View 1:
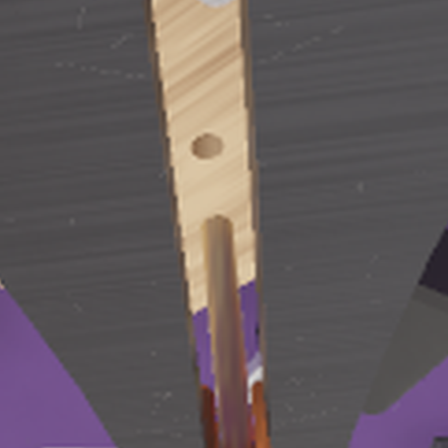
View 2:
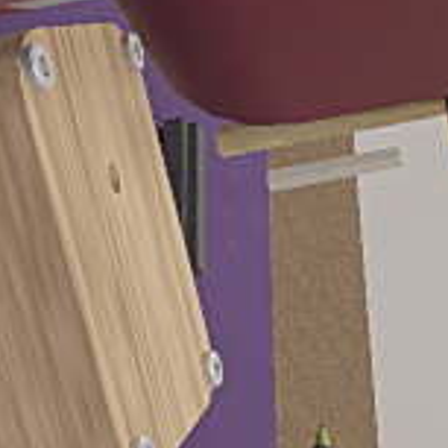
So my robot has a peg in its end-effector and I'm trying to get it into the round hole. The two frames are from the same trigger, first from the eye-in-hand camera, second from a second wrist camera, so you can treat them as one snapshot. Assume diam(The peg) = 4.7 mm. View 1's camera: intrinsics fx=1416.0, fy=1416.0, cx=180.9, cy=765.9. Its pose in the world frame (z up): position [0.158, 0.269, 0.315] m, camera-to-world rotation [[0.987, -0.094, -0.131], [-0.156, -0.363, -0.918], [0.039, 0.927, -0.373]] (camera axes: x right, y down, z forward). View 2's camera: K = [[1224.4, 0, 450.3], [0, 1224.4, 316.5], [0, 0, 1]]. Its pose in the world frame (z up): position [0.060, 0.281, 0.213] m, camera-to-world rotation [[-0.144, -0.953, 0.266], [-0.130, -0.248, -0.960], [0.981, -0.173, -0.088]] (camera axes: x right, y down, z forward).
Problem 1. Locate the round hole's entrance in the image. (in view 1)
(207, 146)
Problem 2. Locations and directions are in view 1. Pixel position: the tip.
(216, 226)
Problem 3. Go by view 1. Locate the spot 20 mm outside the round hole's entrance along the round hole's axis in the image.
(213, 250)
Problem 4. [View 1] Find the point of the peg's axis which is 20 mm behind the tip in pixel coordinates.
(227, 342)
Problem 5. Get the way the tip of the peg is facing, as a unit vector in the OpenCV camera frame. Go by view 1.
[-0.07, -0.94, 0.33]
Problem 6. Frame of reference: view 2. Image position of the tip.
(219, 142)
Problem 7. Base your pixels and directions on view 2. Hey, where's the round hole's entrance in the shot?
(114, 177)
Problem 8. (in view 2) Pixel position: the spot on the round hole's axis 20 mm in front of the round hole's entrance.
(233, 154)
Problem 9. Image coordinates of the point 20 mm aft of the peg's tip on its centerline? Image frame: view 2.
(343, 119)
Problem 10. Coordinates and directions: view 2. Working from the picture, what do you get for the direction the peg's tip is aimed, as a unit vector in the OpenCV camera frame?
[-0.98, 0.18, 0.03]
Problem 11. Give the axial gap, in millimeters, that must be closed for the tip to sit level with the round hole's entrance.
19 mm
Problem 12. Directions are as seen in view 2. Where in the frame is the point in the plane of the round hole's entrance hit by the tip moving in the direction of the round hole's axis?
(105, 164)
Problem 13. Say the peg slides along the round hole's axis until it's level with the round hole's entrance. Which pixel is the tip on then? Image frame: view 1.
(210, 129)
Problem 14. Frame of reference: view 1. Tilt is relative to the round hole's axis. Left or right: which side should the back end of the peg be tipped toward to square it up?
Left
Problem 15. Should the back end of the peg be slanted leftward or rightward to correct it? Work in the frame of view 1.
It should be slanted leftward.
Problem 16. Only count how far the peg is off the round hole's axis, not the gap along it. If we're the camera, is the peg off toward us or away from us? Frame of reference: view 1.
toward us
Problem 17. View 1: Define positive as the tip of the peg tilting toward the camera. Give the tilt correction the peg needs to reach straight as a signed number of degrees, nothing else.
-3
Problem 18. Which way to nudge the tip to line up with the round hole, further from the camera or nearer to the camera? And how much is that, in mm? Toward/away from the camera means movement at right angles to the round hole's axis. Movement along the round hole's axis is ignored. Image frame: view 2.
2 mm further
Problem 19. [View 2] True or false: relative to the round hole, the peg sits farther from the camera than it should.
False
